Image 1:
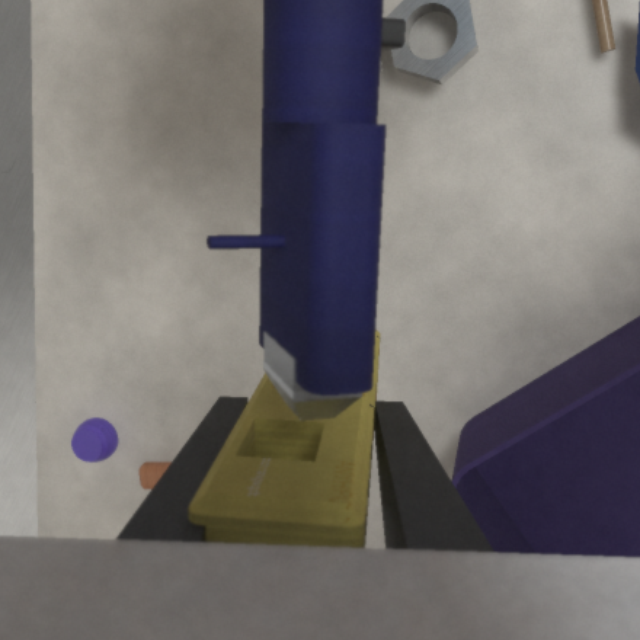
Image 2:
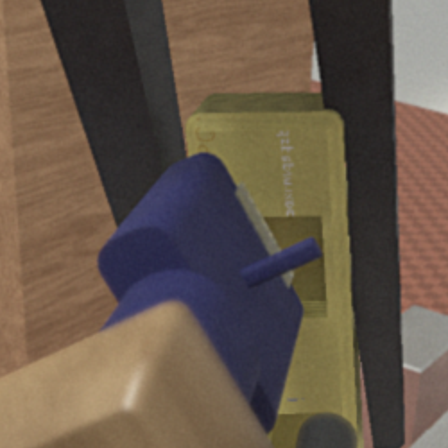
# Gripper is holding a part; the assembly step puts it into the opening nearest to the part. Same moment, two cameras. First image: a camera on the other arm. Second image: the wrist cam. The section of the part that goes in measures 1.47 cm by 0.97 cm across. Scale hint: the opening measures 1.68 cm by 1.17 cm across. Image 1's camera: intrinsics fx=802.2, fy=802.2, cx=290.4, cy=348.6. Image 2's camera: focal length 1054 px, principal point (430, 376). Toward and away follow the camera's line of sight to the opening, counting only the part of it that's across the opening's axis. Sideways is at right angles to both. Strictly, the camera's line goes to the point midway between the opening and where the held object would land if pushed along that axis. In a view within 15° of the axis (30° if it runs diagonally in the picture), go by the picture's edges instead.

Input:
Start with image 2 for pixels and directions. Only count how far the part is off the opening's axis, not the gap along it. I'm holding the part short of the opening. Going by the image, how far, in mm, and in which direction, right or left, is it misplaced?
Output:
7.8 mm, left
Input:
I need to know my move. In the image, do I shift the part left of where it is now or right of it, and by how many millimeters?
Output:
Right of it, 7.8 mm
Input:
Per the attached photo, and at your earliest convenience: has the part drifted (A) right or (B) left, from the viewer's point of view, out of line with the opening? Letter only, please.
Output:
B
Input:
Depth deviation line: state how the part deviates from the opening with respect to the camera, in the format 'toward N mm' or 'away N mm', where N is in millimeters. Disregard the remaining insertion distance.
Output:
toward 5.9 mm
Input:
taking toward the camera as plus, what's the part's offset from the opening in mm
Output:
+5.9 mm
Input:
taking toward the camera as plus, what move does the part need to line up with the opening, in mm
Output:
-5.9 mm
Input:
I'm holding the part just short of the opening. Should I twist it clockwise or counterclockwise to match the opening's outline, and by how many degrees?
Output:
Clockwise, 24.3 degrees.
